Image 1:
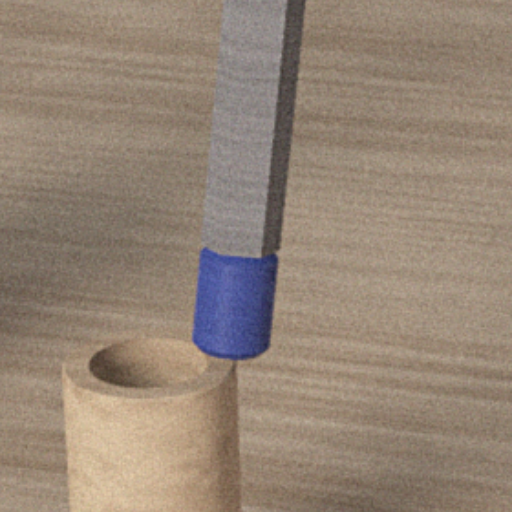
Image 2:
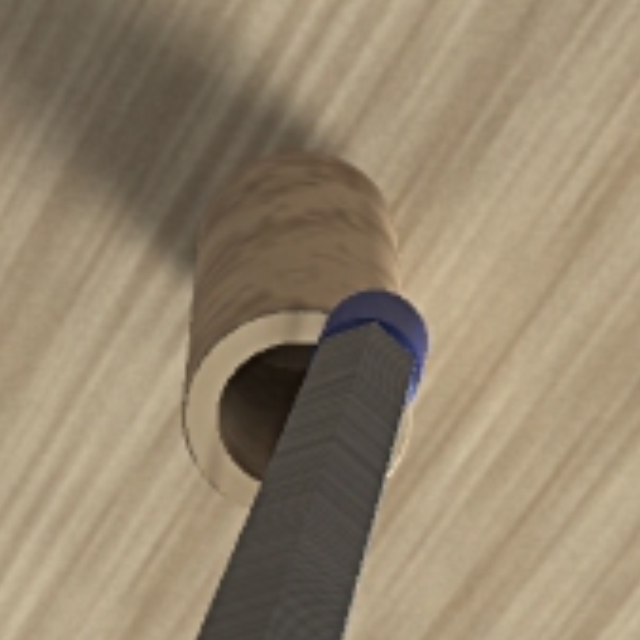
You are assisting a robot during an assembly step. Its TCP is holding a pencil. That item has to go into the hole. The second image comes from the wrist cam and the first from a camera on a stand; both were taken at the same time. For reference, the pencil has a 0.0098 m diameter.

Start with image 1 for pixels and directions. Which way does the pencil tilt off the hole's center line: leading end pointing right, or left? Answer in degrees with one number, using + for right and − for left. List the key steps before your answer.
Leading end at (230, 350)
30 mm back along its center line: (253, 115)
If it were straight, that would be at (222, 124)
The difference has a component of 31.9 px right
At about 8.28 px/mm, that's 31.9 / 8.28 = 3.9 mm
Its rear end leans asin(3.9 / 30) = 7° that way, so its leading end points left
Answer: -7
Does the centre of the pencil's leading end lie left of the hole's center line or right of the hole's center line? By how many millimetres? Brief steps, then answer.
Leading end at (230, 350), hole at (148, 362)
Gap along the axis ≈ 3.7 mm
Pushed straight in, it lands at (231, 377)
Its miss has a component of 81.6 px right
Scale that way ≈ 7.92 px/mm
Offset = 81.6 / 7.92 = 10.3 mm
Answer: right, 10.3 mm
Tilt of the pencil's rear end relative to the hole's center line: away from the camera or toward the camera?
away
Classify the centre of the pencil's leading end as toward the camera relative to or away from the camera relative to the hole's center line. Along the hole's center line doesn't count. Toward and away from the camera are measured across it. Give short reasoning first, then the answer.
Image 1: leading end at (230, 350), hole at (148, 362)
Image 2: leading end at (375, 339), hole at (297, 417)
Let g be the gap along the axis, d the offset away from image 1's camera, and s the offset to the right in image 1
s ≈ 10.3 mm
In image 1 it looks 1.0 mm out along the axis: 0.91 g + 0.41 d - 0.01 s = 1.0
In image 2 it looks 7.3 mm across the axis (right is positive): -0.99 d + 0.16 s = 7.3
Solving: g = 3.8 mm, d = -5.7 mm
Answer: toward
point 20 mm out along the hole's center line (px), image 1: (141, 216)
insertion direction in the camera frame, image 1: [0.08, 0.89, 0.45]
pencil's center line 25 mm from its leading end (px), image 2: (351, 410)
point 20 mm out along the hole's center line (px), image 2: (297, 507)
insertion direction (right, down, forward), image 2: [0.09, -0.54, 0.84]
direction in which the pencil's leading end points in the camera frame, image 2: [0.20, -0.41, 0.89]
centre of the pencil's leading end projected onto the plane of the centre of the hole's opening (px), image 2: (374, 324)
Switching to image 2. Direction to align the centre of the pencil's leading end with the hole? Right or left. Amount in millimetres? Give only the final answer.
left, 7.6 mm
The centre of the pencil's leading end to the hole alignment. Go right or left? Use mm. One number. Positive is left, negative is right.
7.6
